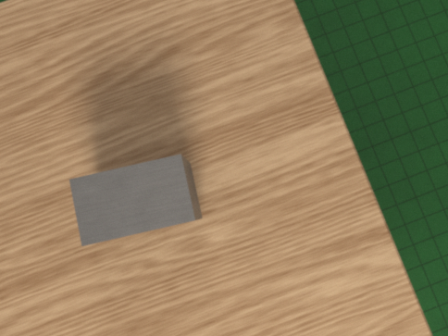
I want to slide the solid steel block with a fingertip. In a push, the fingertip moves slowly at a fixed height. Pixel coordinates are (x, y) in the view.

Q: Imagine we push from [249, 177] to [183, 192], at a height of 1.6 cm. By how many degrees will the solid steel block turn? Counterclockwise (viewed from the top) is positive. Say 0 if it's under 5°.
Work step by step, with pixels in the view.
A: In the view, it goes mostly left.
The center of mass is at [141, 200]. Projected to the push's height, it's at [146, 200].
The push's line passes through the center of mass.
Pushing left, through the center of mass, slides it with almost no turn.
Answer: 0
